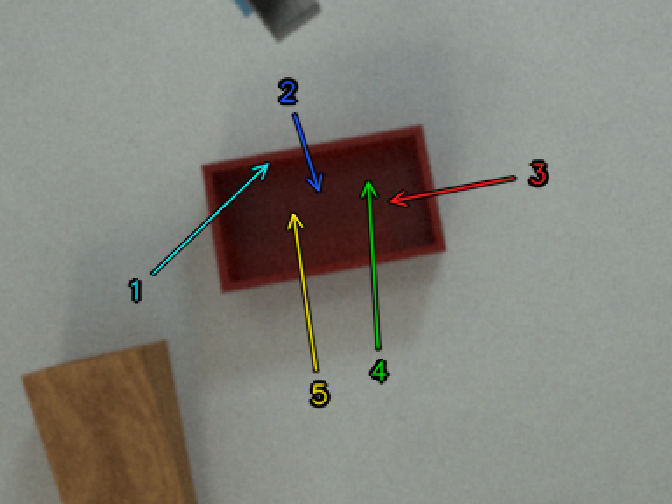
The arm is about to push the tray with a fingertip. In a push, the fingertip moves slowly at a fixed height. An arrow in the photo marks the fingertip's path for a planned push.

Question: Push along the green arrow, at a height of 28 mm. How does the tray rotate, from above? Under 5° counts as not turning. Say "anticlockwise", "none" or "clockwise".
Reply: anticlockwise
